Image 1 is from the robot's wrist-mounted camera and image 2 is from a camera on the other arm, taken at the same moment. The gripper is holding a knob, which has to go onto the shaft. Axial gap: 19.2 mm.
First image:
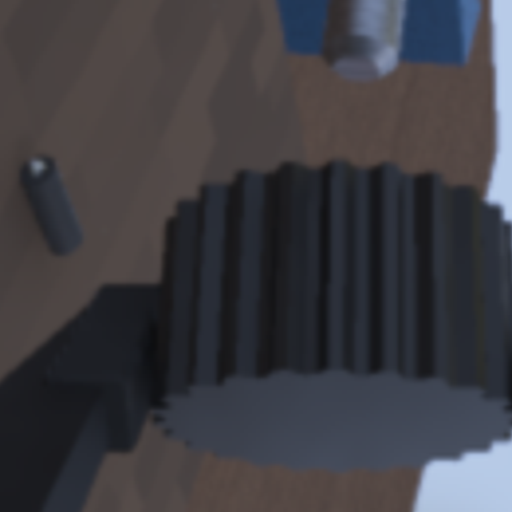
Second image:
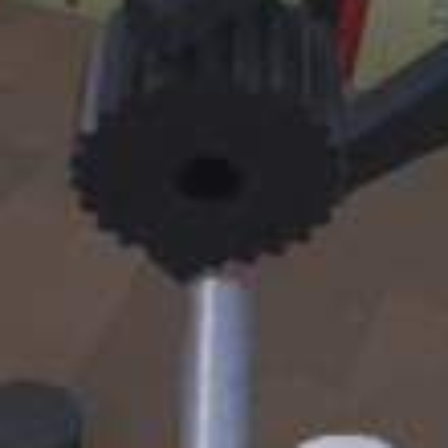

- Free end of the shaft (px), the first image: [357, 69]
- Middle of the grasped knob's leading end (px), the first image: [339, 241]
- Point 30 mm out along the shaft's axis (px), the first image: [322, 336]
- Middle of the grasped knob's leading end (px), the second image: [208, 180]
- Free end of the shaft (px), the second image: [218, 293]
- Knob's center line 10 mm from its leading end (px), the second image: [210, 124]
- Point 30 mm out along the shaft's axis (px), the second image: [223, 128]
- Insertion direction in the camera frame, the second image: [0.00, 0.78, -0.62]
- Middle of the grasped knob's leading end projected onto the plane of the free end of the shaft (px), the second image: [203, 291]
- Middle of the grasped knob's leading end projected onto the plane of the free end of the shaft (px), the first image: [361, 77]

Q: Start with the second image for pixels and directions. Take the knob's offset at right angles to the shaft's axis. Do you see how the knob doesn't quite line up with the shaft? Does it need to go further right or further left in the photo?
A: It needs to go further right.

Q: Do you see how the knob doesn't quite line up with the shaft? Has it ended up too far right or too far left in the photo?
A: It's ended up too far left.

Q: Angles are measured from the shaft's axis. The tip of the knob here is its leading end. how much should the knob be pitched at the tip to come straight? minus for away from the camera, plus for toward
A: +6°

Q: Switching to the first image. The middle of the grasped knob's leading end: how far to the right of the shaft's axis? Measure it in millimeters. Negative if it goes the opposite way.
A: 0.5
